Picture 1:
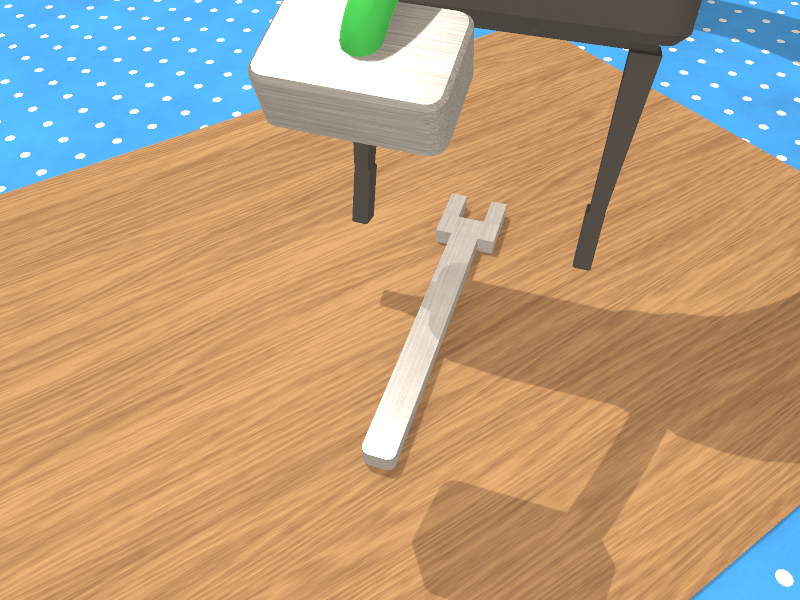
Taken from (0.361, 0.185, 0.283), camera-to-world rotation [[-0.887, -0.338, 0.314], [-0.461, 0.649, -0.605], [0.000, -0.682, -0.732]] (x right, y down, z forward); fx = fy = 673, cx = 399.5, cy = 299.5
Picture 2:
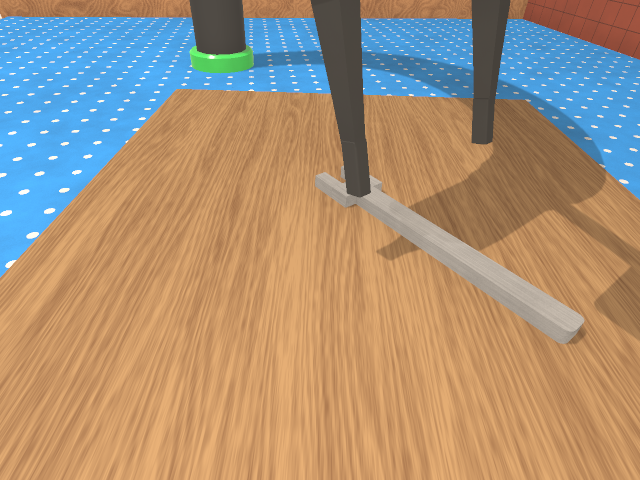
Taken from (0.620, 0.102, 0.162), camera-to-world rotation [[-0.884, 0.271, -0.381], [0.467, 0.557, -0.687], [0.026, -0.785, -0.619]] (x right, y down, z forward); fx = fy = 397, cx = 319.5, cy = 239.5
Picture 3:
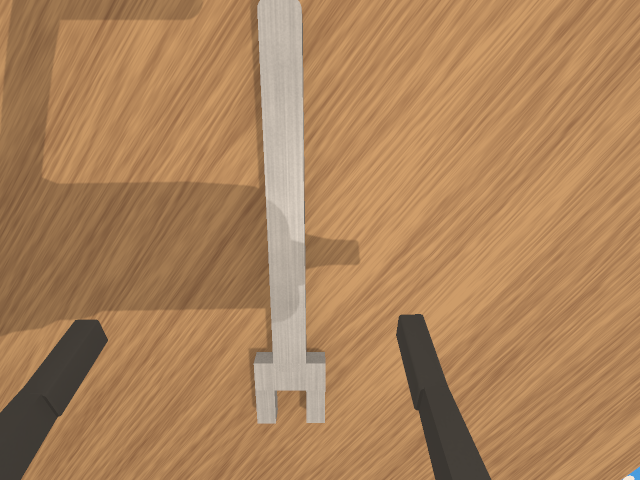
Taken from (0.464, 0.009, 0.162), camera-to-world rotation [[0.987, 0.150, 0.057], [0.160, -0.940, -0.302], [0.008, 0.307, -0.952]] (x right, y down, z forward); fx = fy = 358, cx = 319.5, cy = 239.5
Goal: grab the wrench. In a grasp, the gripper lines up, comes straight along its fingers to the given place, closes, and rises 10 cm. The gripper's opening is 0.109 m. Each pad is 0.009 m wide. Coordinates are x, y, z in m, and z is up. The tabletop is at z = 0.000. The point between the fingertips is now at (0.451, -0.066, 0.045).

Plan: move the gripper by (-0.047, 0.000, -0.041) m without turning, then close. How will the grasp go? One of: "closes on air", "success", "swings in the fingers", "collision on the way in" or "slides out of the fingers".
collision on the way in

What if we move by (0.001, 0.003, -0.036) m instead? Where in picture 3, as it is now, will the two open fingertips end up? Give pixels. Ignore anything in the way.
(150, 283) and (385, 279)

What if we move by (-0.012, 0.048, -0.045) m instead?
(129, 178) and (373, 174)

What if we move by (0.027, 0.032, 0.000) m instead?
(180, 261) and (491, 256)

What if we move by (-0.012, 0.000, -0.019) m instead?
(101, 301) and (360, 297)

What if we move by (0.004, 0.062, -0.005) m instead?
(119, 162) and (446, 157)

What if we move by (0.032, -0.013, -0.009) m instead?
(197, 356) and (461, 351)

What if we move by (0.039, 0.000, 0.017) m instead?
(193, 373) and (520, 368)

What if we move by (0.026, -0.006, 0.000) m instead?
(173, 352) and (458, 347)
